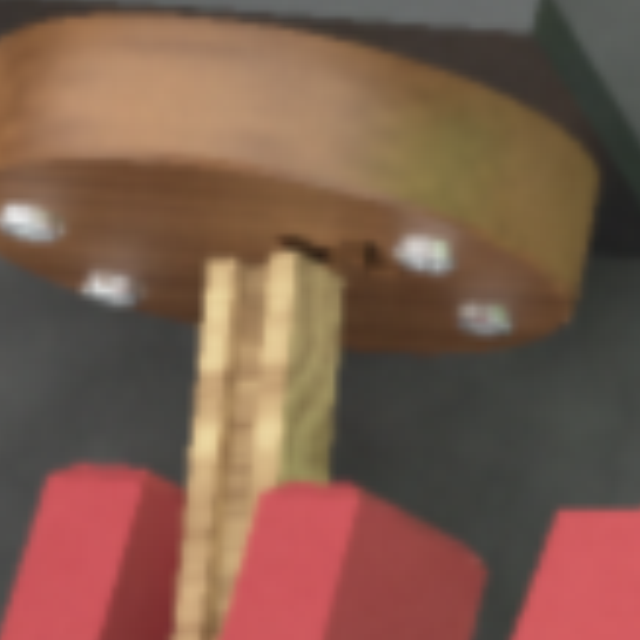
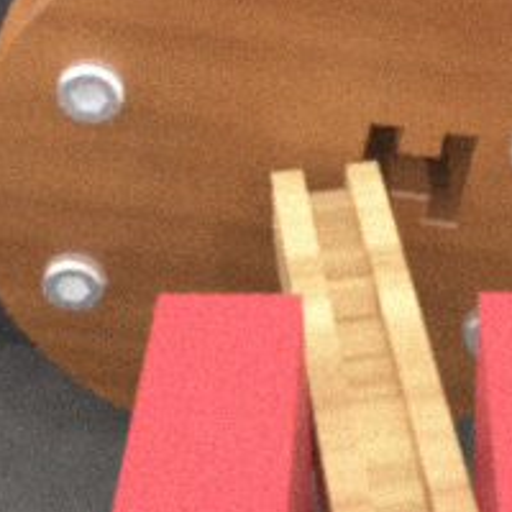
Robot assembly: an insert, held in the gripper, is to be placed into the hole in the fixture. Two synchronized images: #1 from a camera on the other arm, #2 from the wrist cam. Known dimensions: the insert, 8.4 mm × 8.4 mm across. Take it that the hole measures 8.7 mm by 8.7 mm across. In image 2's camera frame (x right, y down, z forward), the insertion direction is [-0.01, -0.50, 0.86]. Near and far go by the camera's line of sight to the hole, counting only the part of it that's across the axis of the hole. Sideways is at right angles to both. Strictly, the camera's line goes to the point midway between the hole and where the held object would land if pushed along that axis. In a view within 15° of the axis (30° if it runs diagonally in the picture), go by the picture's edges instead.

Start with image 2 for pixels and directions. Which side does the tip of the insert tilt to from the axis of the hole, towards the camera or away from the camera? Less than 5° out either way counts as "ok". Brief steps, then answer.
If it were straight, the insert would be seen about 37° from end-on
It's seen about 39° from end-on
Its back end leans 39 - 37 = 2° away from the camera, so its tip points towards the camera
Answer: ok
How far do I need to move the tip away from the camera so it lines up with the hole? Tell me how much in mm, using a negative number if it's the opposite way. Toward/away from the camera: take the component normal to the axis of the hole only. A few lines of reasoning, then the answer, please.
Image 2: tip at [325, 208], hole at [414, 176]
Image 1: tip at [277, 270], hole at [337, 254]
Let g be the gap along the axis, d the offset away from image 2's camera, and s the offset to the right in image 2
s ≈ -7.3 mm
In image 2 it looks 2.0 mm out along the axis: 0.58 g + 0.81 d + 0.04 s = 2.0
In image 1 it looks 2.4 mm out along the axis: 0.96 g + 0.23 d - 0.15 s = 2.4
Solving: g = 0.8 mm, d = 2.2 mm
Answer: -2.2
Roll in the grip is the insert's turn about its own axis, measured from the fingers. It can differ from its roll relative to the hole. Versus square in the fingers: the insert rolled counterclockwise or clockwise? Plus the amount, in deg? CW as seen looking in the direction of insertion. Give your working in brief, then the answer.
Across its tip, its midline runs from [273, 214] to [376, 203]
Square in the fingers, that would run from [273, 214] to [376, 202]
So it's rolled about 0°
Answer: 0°
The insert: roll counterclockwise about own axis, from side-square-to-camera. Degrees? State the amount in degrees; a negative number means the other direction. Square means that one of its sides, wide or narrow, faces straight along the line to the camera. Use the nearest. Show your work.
Across its tip, its midline runs from [273, 214] to [376, 203]
Square to the camera, that would run from [274, 220] to [375, 197]
So it's rolled about 8° clockwise
Answer: -8
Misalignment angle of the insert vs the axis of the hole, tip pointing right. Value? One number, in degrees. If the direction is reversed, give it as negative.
-8
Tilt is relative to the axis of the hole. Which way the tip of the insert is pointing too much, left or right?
It points too much to the left.
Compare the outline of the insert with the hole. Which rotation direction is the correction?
Clockwise
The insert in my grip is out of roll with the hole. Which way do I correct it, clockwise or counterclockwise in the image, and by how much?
Clockwise, by 11°.
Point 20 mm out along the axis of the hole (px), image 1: [287, 473]
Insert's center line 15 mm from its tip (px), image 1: [263, 432]
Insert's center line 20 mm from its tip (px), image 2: [366, 389]
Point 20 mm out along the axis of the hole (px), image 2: [430, 347]
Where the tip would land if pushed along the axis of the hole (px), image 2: [325, 202]
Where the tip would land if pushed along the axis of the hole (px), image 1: [279, 262]
